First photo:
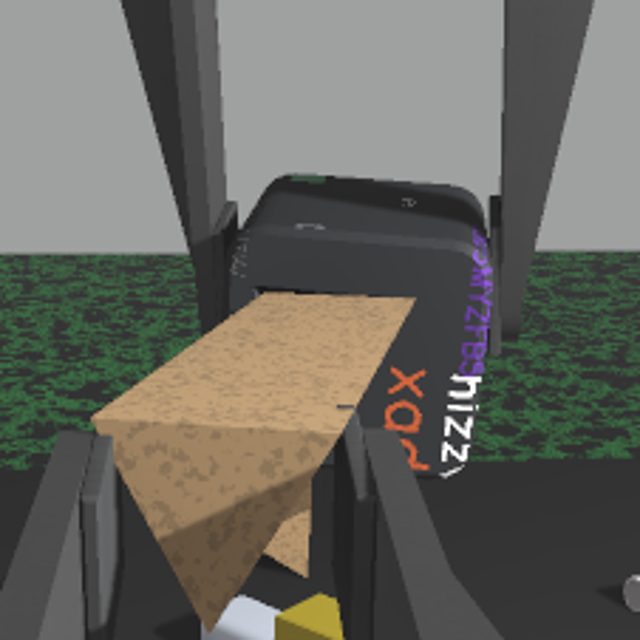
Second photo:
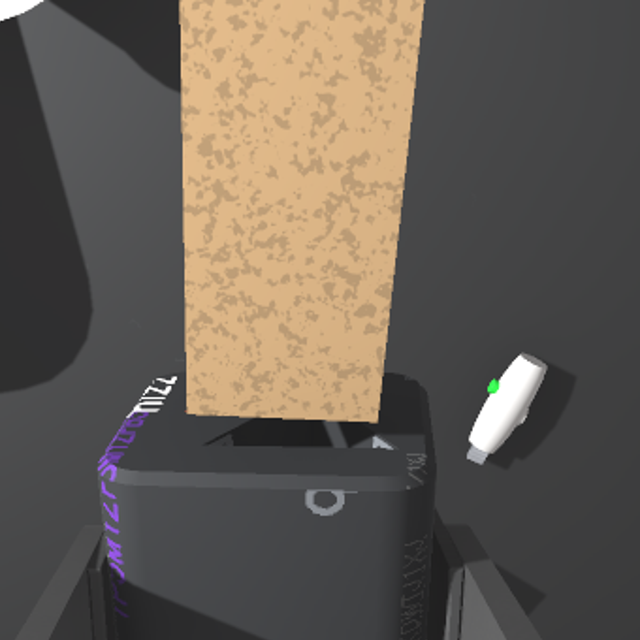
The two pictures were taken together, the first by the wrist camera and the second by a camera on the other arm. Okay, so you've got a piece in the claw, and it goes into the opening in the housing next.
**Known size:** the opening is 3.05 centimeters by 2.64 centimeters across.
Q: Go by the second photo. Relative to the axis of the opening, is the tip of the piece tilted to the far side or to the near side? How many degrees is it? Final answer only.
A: 7° to the far side
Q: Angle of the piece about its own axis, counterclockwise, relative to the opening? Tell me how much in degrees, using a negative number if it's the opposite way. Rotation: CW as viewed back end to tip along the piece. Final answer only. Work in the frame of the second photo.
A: 4
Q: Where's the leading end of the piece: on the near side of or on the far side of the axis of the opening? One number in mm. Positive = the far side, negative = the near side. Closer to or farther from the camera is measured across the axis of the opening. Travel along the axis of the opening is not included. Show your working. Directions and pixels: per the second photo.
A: The second photo: tip at (283, 393), opening at (302, 425)
The first photo: tip at (337, 338), opening at (323, 335)
Let g be the gap along the axis, d the offset away from the second photo's camera, and s the offset to the right in the second photo
s ≈ -3.1 mm
In the second photo it looks 5.2 mm out along the axis: 0.93 g + 0.37 d = 5.2
In the first photo it looks 0.0 mm out along the axis: 0.29 g + 0.93 d + 0.24 s = 0.0
Solving: g = 6.0 mm, d = -1.1 mm
So: -1.1
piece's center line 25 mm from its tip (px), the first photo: (320, 360)
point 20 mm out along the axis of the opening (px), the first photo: (315, 365)
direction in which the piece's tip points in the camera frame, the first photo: [0.26, -0.20, 0.95]
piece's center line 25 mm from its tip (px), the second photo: (290, 238)
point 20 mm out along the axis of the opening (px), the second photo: (302, 304)
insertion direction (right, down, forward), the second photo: [0.05, 0.89, 0.45]
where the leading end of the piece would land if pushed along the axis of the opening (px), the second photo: (283, 428)
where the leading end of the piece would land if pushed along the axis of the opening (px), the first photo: (339, 330)
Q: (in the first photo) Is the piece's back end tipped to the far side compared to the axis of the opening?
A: no
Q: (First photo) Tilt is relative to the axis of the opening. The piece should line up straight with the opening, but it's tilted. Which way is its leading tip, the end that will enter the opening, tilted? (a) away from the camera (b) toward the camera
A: a
